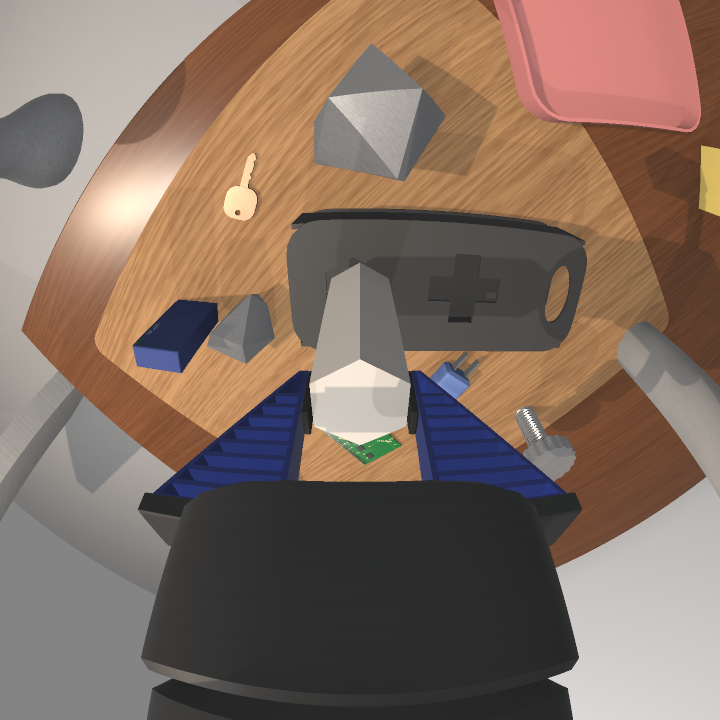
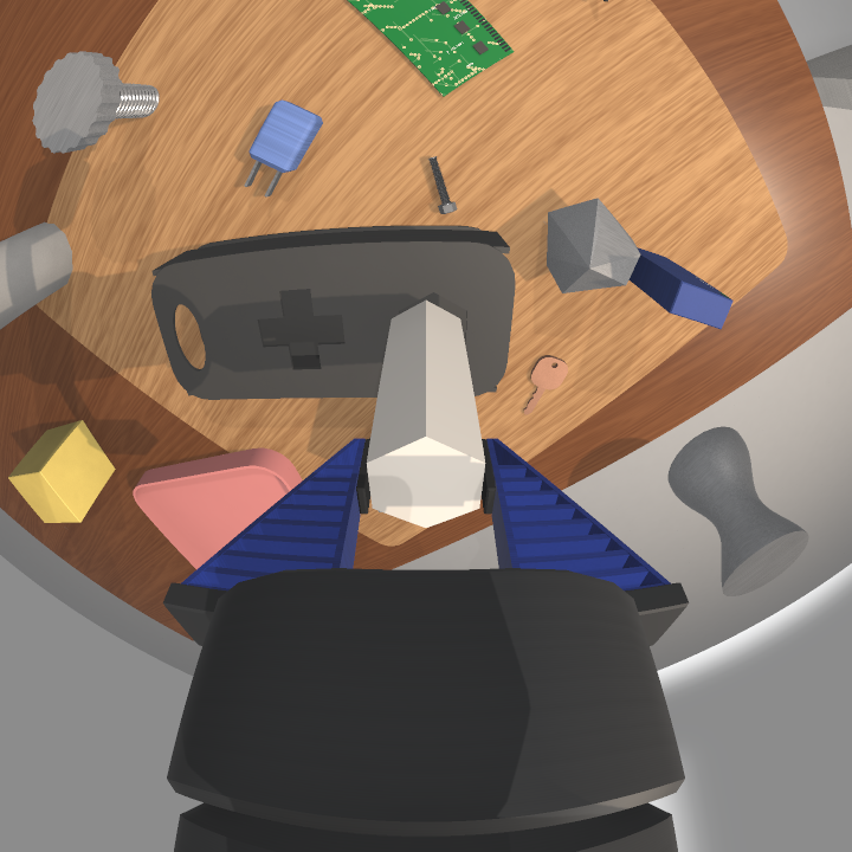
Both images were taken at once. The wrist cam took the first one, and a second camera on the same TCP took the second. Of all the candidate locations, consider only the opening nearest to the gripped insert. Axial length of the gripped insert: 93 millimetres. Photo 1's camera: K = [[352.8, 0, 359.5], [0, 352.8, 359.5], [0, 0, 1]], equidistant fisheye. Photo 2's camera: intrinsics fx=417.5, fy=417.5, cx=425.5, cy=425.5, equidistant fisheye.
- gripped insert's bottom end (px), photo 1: (359, 293)
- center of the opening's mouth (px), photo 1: (353, 287)
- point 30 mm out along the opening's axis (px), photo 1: (352, 309)
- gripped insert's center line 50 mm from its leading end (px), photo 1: (359, 338)
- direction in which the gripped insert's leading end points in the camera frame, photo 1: [0.00, -0.54, 0.84]
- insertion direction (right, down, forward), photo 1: [0.00, -0.54, 0.84]
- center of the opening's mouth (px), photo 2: (433, 328)
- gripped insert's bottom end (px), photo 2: (425, 336)
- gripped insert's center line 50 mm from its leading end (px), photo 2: (425, 397)
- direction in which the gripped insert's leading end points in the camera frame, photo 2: [0.00, -0.61, 0.79]
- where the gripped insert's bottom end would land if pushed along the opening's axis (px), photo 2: (425, 328)
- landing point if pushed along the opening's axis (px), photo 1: (359, 287)
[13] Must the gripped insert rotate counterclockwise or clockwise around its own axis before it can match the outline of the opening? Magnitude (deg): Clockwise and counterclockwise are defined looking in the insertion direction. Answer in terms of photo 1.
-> 0 degrees
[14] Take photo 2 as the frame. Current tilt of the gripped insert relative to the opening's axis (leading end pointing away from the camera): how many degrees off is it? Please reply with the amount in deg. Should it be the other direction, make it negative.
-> 0
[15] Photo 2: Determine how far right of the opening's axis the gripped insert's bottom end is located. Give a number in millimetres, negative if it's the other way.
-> -3
